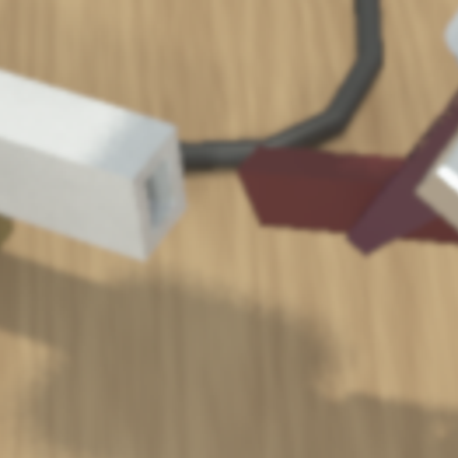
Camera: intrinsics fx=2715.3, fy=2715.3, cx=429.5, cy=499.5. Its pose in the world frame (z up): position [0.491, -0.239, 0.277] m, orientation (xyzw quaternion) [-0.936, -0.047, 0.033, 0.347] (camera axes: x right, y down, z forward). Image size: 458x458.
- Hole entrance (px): (160, 194)
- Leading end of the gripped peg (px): (257, 186)
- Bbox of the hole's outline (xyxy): [145, 155, 174, 233]
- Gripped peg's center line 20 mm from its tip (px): (362, 195)
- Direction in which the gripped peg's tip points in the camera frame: [-0.81, -0.13, 0.57]
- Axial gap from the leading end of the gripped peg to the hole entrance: 18.0 mm
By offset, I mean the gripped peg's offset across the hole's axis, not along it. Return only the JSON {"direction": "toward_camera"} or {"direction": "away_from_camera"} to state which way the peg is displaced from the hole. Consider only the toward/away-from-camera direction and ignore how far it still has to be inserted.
{"direction": "toward_camera"}
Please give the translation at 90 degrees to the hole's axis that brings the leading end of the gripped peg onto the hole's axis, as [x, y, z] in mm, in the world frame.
[0.0, 0.1, -8.6]
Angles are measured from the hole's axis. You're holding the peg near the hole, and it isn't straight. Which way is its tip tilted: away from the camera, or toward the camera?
away
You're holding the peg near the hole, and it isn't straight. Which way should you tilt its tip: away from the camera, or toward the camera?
toward
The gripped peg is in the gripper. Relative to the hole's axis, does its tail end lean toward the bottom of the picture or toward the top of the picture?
Up
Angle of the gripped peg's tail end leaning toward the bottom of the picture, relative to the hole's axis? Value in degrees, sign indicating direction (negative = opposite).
-10
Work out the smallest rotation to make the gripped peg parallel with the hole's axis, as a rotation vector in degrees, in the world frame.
[6, 18, 4]
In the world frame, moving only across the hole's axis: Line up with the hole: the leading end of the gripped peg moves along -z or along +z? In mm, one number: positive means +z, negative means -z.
-8.6
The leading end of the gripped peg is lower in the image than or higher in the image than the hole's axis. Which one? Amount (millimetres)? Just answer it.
Higher, 5.7 mm
